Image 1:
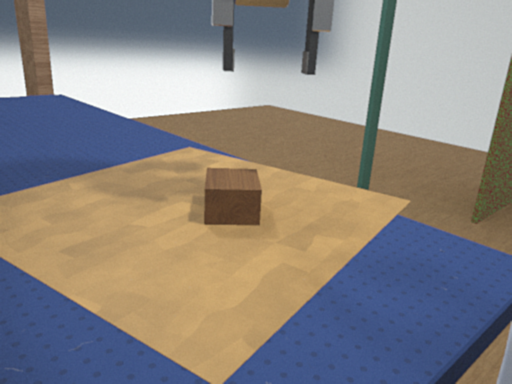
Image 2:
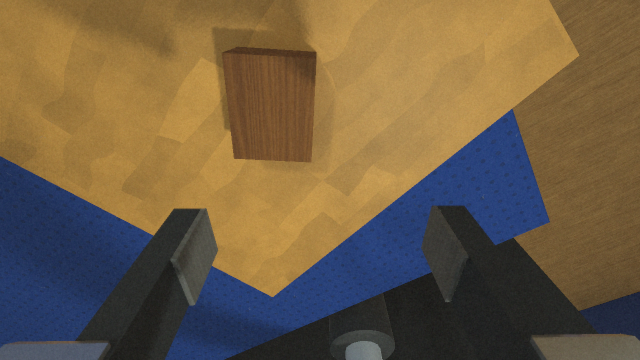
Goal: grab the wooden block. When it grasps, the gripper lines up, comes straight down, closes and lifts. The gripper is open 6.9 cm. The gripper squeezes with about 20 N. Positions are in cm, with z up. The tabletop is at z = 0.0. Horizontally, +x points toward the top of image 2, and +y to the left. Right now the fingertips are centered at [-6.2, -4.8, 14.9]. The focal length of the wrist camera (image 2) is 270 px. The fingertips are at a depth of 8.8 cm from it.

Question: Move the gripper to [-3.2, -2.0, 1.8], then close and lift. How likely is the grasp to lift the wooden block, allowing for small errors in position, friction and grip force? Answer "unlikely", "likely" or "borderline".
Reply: likely
